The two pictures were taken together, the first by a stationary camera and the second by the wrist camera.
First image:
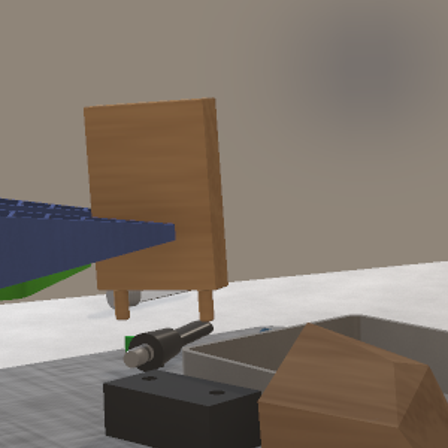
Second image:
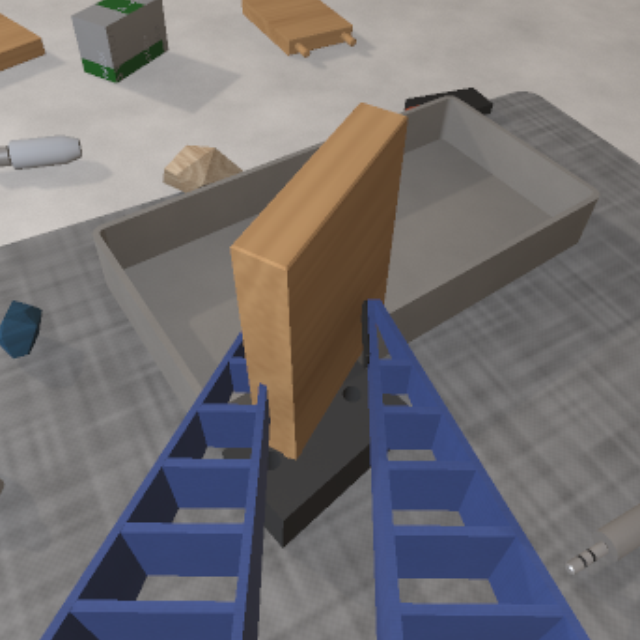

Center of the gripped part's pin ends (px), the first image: (164, 320)
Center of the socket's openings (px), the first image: (182, 385)
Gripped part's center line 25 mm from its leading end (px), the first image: (159, 249)
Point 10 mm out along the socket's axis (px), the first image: (181, 357)
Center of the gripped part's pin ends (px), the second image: (324, 398)
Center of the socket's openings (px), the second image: (313, 425)
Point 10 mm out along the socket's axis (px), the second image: (314, 407)
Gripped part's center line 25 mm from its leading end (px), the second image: (325, 343)
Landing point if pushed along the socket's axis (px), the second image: (320, 443)
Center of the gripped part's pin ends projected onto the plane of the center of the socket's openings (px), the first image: (166, 387)

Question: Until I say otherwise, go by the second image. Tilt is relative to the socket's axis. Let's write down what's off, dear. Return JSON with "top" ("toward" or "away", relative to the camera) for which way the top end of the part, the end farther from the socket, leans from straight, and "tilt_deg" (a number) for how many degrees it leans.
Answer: {"top": "toward", "tilt_deg": 2}

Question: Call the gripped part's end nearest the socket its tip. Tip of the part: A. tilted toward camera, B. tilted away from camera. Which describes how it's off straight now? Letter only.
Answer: B

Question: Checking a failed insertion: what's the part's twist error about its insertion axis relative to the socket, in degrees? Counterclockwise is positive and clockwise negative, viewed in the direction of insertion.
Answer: 18°

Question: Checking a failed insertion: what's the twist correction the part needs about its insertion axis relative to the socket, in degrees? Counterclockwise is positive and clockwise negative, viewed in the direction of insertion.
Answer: -18°

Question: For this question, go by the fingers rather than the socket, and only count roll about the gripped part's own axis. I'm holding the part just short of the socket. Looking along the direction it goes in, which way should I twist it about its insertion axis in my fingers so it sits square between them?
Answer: Counterclockwise

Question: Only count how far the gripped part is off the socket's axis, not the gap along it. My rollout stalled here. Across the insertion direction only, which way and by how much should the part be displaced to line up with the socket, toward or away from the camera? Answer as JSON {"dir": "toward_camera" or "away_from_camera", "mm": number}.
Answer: {"dir": "away_from_camera", "mm": 6}

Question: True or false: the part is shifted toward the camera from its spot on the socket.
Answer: True
